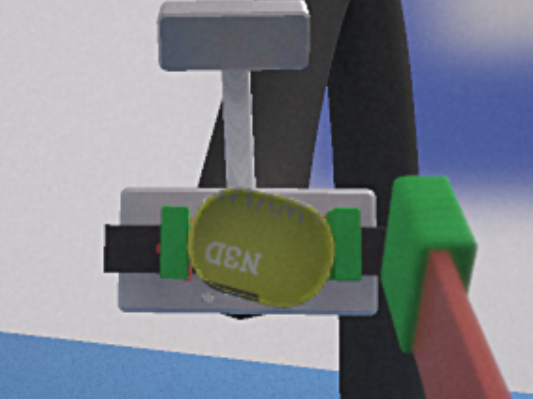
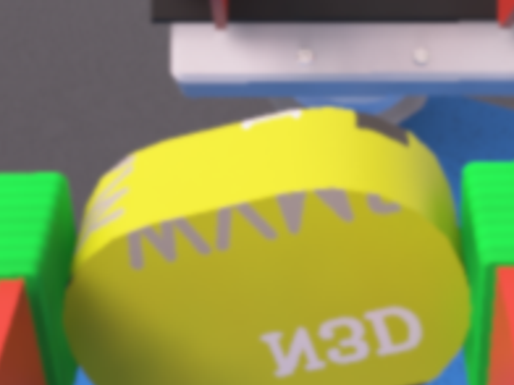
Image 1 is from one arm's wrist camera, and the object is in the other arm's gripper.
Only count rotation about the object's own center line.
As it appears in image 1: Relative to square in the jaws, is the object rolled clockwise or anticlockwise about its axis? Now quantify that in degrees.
clockwise, 14 degrees
